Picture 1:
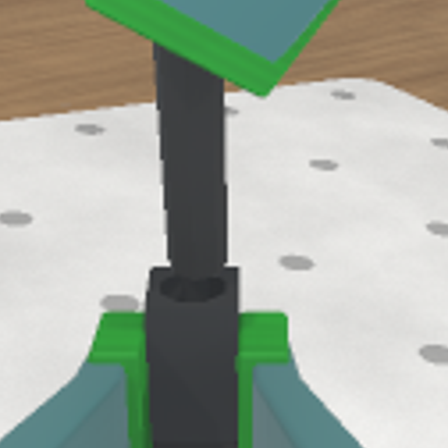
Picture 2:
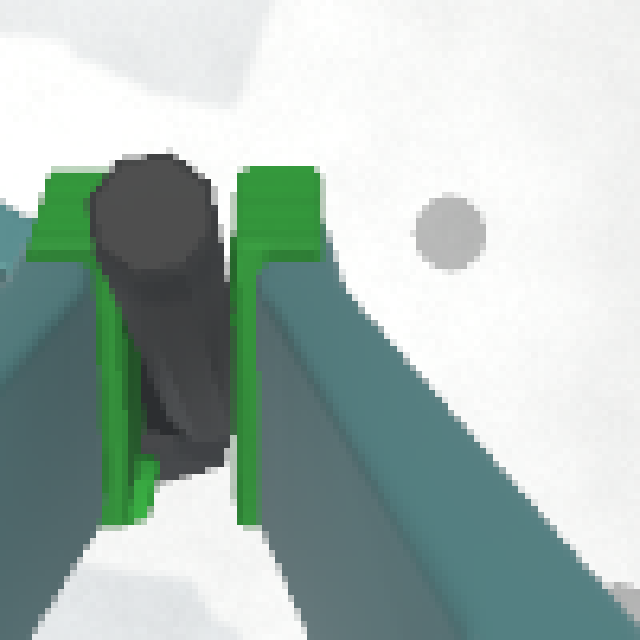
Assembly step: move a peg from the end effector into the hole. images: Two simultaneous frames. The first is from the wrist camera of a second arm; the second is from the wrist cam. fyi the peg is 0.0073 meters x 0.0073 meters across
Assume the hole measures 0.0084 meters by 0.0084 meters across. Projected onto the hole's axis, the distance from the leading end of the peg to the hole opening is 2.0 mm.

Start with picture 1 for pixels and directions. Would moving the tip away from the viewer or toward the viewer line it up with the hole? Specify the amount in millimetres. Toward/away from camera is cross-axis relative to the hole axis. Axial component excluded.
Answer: toward, 3 mm
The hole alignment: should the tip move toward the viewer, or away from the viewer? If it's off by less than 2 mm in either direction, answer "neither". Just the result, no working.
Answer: toward
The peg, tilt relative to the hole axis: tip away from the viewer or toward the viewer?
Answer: away
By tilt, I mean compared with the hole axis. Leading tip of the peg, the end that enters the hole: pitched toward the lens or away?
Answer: Away
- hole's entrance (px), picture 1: [192, 286]
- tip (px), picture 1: [198, 263]
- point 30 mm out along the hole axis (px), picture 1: [185, 53]
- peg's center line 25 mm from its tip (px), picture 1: [190, 96]
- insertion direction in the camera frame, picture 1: [0.00, 0.84, 0.54]
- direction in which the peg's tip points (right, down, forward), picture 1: [0.00, 0.67, 0.74]
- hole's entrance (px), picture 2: [176, 390]
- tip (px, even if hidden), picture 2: [209, 401]
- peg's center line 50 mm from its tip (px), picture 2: [177, 299]
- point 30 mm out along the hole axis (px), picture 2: [252, 354]
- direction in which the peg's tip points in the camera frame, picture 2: [0.02, 0.18, 0.98]
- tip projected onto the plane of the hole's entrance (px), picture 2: [204, 403]
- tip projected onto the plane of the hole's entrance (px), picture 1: [198, 276]
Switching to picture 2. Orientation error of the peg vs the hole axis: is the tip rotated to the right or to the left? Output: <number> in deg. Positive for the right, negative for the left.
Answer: 15
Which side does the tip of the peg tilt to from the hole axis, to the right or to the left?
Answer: right
